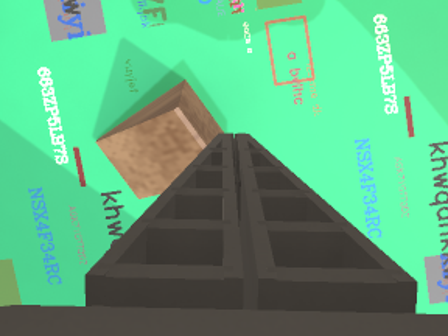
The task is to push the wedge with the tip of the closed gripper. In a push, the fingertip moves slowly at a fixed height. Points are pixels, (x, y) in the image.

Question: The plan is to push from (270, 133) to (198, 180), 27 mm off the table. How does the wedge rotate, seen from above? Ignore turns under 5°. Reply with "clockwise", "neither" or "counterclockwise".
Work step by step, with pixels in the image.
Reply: In the image, it goes mostly left.
The center of mass is at (171, 141). Projected to the push's height, it's at (167, 158).
The push's line passes below the center of mass.
Pushing left, below the center of mass, turns it clockwise.
Answer: clockwise
